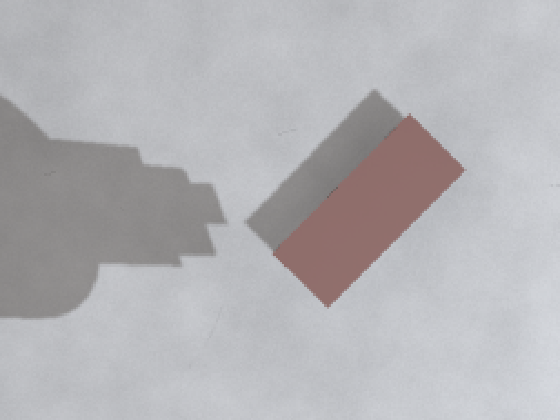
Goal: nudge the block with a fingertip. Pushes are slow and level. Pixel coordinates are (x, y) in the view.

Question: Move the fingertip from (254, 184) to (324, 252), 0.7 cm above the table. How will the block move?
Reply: It slides, and turns counterclockwise by about 40° (seen from above).
